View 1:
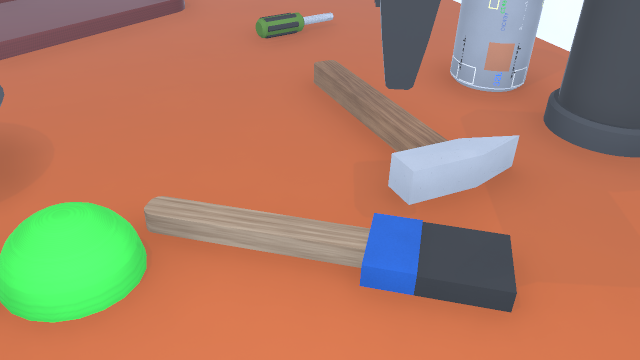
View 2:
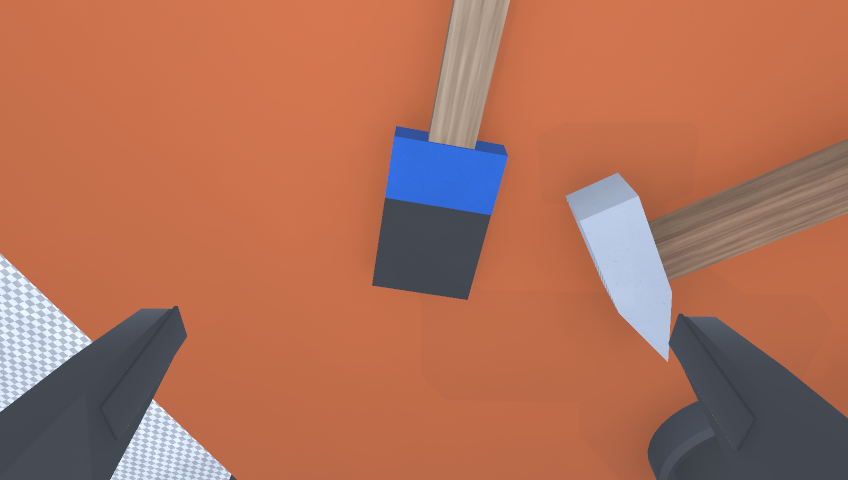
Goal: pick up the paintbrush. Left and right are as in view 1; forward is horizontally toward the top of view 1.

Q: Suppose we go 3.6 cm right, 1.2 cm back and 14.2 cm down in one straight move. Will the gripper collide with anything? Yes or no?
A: Yes
